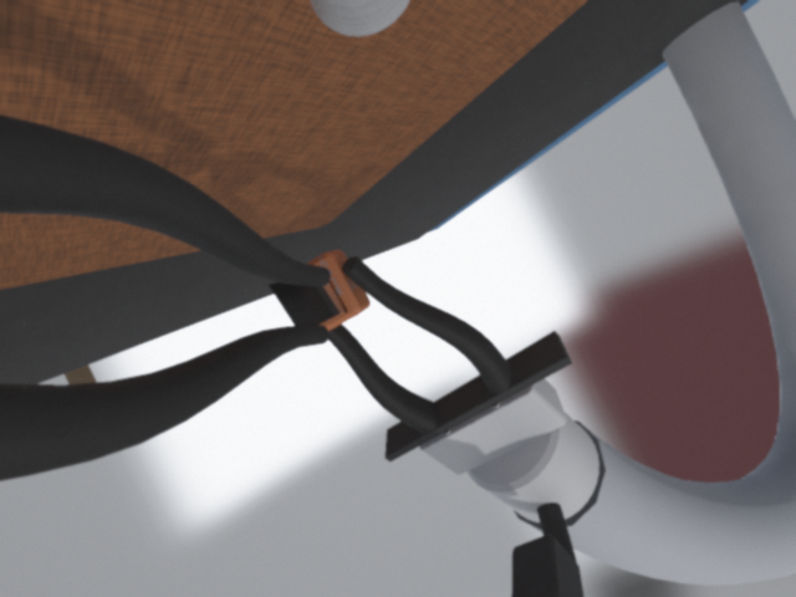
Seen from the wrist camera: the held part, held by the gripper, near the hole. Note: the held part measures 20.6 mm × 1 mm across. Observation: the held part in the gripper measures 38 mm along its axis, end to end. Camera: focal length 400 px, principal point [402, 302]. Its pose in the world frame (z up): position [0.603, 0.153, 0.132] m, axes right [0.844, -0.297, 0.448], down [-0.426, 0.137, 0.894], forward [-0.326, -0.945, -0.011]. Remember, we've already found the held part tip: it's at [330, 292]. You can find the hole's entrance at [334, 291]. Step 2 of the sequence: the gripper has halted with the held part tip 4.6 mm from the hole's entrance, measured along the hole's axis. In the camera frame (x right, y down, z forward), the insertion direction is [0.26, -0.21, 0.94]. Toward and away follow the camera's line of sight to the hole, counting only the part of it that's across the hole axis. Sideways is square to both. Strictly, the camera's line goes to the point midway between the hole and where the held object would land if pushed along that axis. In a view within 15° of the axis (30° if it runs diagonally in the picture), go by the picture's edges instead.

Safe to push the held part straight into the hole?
No. Turn the held part 5 degrees clockwise, as seen from its tail end. Then slide it straight in.
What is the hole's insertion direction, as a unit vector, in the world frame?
[0.00, -1.00, -0.09]
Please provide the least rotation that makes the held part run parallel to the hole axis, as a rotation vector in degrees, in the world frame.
[1, 0, 1]
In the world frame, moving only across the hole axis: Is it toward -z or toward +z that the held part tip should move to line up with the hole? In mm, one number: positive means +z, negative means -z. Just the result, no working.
0.3
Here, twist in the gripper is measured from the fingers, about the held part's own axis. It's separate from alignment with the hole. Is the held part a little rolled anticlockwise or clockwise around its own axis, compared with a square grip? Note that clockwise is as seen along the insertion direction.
anticlockwise
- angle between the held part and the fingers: 13 degrees
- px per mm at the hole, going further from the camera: 2.0
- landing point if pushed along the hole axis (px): [334, 290]
